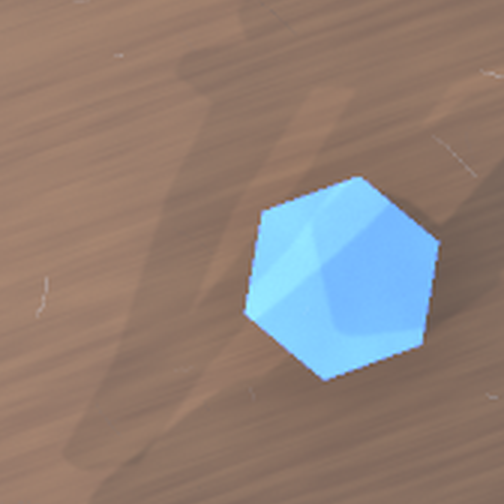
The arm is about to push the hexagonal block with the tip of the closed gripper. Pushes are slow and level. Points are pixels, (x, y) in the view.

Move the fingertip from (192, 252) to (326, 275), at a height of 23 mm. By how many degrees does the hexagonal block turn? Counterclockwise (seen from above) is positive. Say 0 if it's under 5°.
0

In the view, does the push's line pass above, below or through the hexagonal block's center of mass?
Through it

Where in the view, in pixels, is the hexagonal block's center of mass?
(340, 278)
